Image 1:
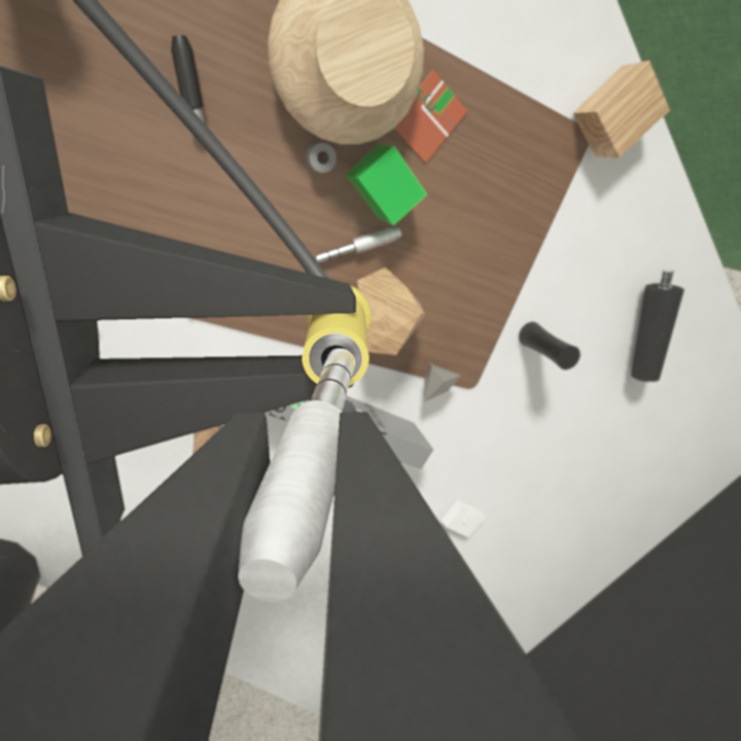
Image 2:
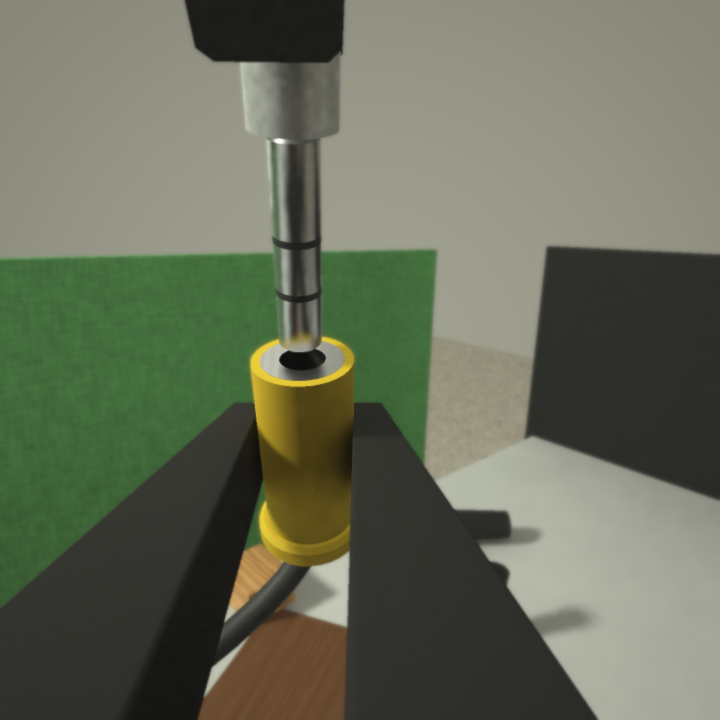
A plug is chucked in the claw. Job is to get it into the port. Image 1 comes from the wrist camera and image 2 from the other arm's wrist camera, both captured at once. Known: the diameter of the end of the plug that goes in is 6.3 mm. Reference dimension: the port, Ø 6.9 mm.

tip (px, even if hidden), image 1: [341, 359]
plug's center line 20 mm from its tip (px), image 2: [296, 213]
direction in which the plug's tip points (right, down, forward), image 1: [0.08, -0.43, 0.90]
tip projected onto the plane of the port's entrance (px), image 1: [341, 357]
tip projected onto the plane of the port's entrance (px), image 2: [301, 353]
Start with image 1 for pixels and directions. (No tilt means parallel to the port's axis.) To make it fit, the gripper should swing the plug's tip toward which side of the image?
Left
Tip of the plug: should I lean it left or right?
Left.
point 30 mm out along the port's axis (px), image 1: [329, 420]
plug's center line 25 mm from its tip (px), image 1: [323, 413]
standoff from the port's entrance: 1.5 mm
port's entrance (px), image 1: [335, 358]
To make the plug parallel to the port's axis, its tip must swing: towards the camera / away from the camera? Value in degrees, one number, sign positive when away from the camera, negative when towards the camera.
+2
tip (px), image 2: [300, 345]
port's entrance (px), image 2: [302, 358]
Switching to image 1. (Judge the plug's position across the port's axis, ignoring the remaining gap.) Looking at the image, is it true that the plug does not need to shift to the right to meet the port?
Yes
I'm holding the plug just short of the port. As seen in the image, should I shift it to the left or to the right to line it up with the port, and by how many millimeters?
To the left, 1.4 mm
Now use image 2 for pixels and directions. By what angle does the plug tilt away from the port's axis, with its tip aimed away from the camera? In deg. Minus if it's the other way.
+7
